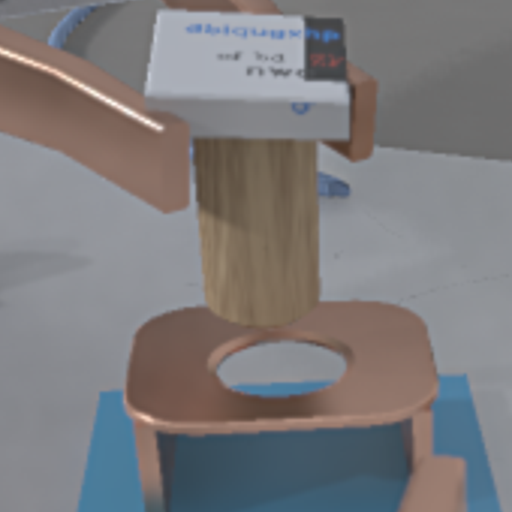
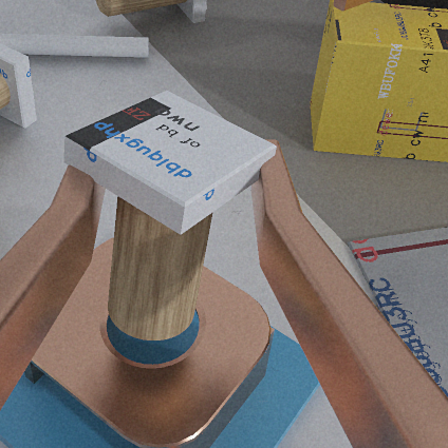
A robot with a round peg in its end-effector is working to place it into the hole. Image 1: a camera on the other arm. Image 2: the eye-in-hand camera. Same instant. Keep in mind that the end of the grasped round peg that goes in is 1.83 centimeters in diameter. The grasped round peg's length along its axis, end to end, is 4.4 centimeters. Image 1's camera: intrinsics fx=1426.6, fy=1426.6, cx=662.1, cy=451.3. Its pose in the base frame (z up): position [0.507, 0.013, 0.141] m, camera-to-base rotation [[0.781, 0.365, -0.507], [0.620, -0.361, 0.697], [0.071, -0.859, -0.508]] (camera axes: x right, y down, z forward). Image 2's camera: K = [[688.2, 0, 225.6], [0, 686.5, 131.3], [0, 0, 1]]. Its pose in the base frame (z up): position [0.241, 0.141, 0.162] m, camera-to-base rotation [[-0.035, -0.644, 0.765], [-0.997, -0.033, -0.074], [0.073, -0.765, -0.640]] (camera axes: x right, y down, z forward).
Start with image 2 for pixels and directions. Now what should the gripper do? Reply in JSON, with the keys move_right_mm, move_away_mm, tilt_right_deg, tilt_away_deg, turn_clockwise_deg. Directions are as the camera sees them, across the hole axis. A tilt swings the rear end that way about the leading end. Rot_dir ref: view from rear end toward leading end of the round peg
{"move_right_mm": 0.6, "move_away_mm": 4.4, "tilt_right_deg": -5, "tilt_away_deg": -9, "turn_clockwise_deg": 0}
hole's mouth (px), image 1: [282, 361]
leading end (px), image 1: [263, 303]
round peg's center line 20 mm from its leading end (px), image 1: [257, 197]
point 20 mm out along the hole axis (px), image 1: [273, 249]
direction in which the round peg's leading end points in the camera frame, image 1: [-0.14, 0.76, 0.64]
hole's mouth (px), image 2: [153, 320]
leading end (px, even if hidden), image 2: [150, 313]
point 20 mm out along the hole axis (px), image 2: [153, 263]
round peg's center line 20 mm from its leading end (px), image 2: [160, 241]
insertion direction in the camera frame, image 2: [-0.07, 0.76, 0.64]
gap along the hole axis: 8.9 mm
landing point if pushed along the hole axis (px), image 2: [150, 337]
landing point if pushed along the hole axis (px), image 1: [267, 352]
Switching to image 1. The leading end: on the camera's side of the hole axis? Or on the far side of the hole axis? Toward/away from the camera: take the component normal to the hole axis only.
far side
